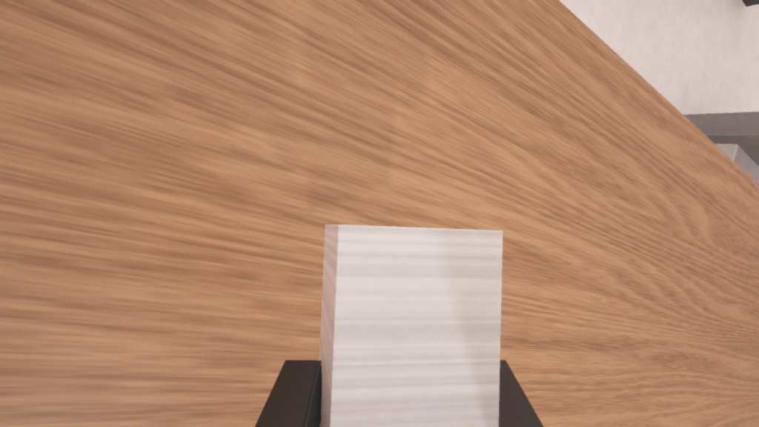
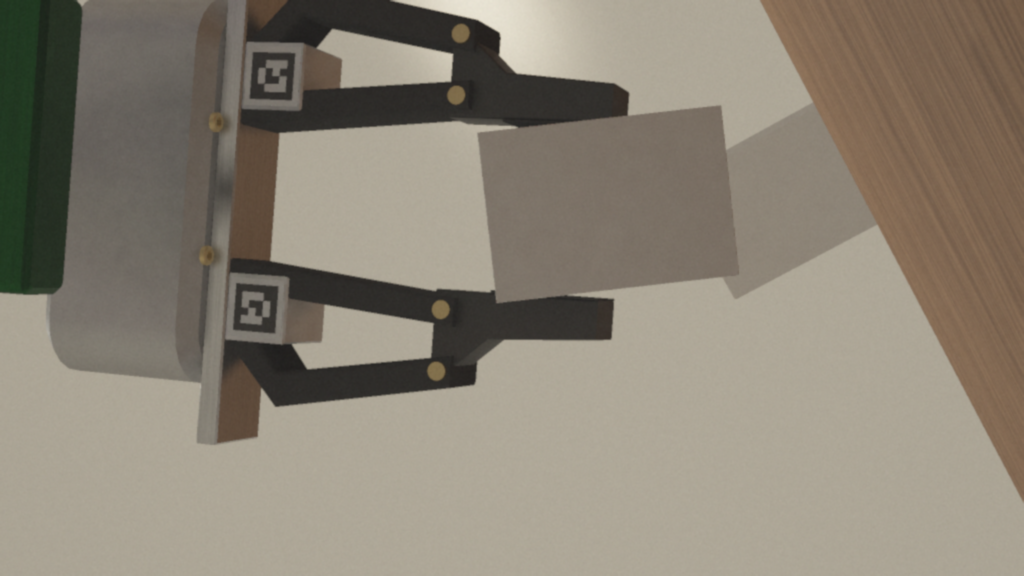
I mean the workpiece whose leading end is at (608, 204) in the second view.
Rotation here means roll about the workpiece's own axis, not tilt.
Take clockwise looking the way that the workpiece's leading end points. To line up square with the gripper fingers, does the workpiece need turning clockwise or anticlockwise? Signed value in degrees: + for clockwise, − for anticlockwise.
-11

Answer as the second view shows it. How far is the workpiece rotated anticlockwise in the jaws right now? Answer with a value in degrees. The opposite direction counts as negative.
11
